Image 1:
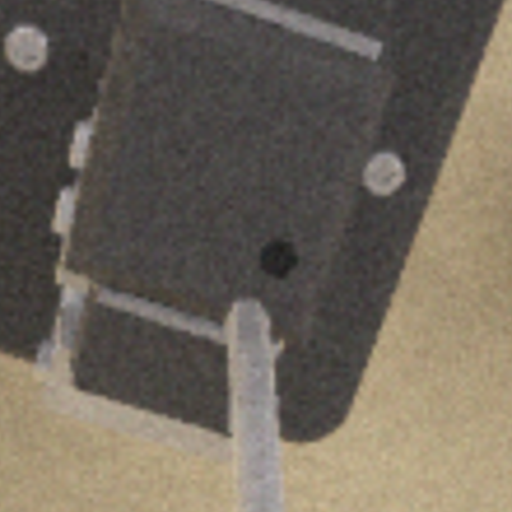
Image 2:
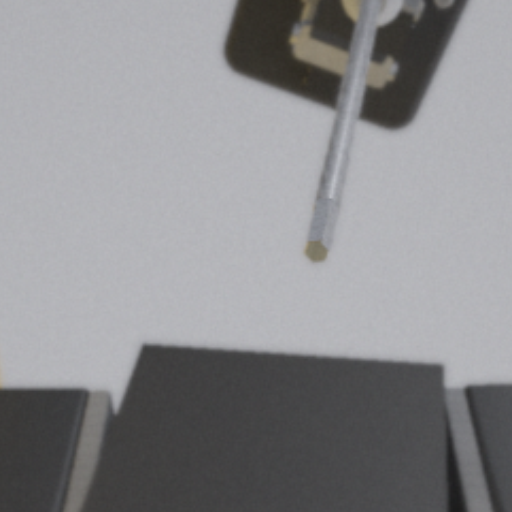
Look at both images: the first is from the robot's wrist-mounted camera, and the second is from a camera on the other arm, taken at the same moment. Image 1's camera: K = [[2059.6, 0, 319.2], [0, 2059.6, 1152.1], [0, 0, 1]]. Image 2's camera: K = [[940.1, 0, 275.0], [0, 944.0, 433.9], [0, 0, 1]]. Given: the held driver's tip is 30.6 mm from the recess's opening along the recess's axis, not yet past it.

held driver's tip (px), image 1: (247, 318)
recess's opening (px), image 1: (277, 258)
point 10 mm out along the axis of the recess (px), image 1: (279, 297)
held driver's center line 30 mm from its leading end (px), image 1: (257, 466)
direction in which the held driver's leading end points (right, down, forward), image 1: [-0.05, -0.66, 0.75]
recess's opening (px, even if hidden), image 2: (238, 382)
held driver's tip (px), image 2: (316, 252)
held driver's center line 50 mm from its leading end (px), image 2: (354, 79)
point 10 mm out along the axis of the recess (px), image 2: (253, 319)
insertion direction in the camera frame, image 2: [-0.12, 0.67, -0.73]
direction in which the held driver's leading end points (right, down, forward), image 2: [-0.15, 0.68, -0.71]
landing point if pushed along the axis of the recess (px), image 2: (289, 421)
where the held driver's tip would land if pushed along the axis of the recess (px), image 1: (247, 193)
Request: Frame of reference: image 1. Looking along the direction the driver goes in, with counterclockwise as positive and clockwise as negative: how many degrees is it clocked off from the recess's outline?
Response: 18.8°
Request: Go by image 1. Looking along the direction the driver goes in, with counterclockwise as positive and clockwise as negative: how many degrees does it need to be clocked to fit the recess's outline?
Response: -18.8°
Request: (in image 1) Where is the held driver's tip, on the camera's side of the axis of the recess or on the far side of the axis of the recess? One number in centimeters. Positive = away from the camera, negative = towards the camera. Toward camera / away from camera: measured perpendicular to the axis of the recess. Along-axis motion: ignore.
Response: -0.60
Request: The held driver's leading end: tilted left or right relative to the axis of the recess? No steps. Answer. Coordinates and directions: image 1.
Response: left
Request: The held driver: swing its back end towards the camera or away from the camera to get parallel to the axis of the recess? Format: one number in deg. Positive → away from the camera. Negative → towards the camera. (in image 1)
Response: +1.4
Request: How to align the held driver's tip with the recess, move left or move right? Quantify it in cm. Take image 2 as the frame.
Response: left, 0.55 cm
